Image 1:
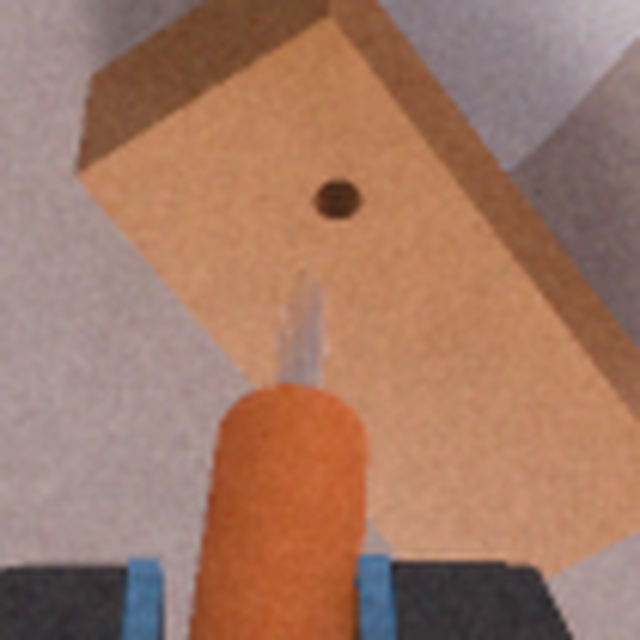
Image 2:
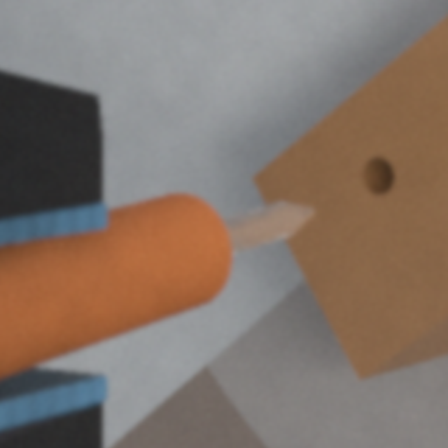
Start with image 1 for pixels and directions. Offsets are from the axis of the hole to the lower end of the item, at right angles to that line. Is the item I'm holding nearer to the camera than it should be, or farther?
It's nearer than it should be.
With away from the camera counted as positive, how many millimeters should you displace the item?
1 mm
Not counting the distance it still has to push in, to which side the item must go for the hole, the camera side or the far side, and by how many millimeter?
To the far side, 1 mm.
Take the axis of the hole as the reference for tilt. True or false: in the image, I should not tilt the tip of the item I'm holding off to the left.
False
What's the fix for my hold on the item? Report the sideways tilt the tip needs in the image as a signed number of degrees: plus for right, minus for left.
-5°
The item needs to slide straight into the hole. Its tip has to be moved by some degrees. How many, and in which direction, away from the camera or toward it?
4 degrees, away from the camera.
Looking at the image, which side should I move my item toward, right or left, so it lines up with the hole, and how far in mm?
Right, 2 mm
